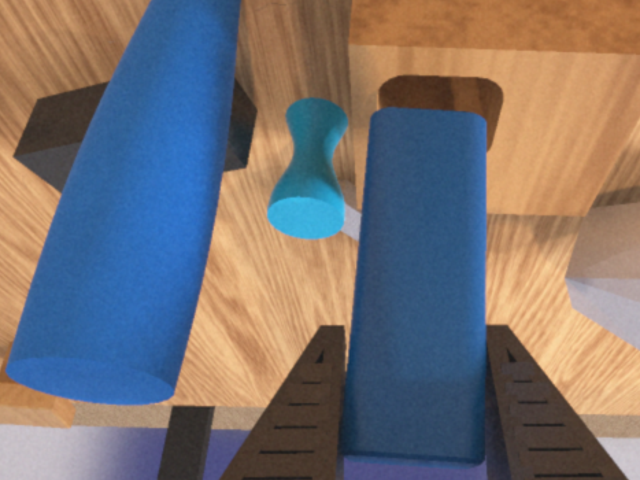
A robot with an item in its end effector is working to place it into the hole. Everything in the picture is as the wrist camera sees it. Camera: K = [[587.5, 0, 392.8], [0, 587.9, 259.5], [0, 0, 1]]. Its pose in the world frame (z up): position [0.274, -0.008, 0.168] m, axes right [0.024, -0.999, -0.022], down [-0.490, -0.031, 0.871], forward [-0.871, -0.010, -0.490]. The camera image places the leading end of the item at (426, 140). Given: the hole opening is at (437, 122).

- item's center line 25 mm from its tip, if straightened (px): (426, 242)
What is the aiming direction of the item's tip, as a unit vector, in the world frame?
[0.13, -0.04, -0.99]
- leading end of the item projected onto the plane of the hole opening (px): (425, 104)
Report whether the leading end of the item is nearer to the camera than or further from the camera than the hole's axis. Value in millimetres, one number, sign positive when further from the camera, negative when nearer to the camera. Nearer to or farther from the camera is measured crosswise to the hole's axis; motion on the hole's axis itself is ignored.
-6
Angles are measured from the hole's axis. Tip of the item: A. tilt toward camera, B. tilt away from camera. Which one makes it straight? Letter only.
B
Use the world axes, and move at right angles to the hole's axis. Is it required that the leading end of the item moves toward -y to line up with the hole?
yes
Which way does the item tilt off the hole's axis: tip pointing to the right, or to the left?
right
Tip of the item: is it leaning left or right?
Right.
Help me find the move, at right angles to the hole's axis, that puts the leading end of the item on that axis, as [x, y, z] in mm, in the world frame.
[-5.5, -3.0, 0.0]
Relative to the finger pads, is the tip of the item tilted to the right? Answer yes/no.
yes
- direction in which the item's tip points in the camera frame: [0.06, -0.93, 0.37]
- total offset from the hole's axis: 6 mm
